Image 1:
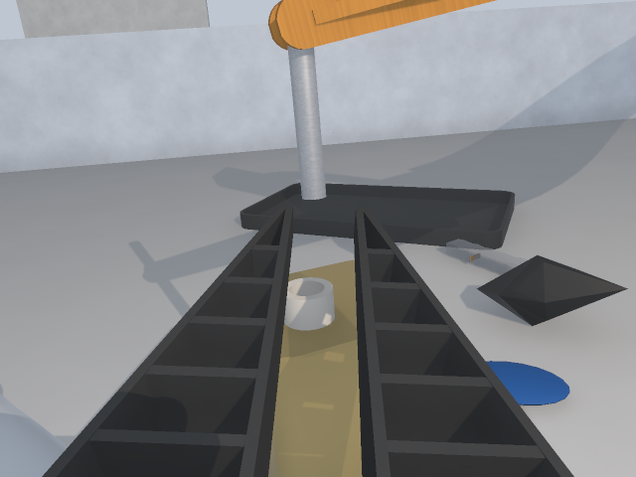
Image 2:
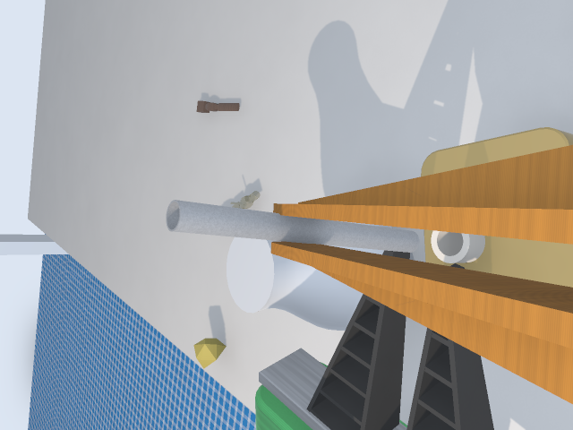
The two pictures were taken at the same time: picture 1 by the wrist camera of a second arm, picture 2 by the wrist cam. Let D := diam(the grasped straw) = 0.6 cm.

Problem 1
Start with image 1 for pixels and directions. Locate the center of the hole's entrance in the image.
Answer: (306, 288)

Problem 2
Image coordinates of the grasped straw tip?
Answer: (314, 197)

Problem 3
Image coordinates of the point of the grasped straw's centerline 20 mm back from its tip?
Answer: (306, 114)

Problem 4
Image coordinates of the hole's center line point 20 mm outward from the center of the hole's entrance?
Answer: (300, 215)

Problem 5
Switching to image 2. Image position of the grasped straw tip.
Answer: (410, 241)

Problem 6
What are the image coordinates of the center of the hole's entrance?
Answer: (449, 240)

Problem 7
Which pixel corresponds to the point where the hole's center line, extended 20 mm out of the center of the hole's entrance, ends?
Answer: (408, 240)

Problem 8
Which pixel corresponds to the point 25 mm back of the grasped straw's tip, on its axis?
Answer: (346, 234)

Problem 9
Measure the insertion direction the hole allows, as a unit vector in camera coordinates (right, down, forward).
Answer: [0.78, 0.04, 0.63]

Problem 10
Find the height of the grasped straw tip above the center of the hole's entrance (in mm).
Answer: 24.1

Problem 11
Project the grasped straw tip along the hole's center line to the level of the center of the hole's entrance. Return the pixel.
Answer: (460, 241)

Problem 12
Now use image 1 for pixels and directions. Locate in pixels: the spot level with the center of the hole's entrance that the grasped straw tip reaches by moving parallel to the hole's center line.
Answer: (320, 285)

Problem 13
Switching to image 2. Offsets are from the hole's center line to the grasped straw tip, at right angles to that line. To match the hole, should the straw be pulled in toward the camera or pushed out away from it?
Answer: Pushed out

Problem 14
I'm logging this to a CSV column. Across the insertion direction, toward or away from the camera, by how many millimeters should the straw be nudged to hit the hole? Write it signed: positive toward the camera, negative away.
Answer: -3.7

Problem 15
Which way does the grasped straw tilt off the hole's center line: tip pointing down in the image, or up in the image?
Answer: Down

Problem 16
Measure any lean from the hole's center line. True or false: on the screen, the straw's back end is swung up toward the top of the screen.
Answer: True
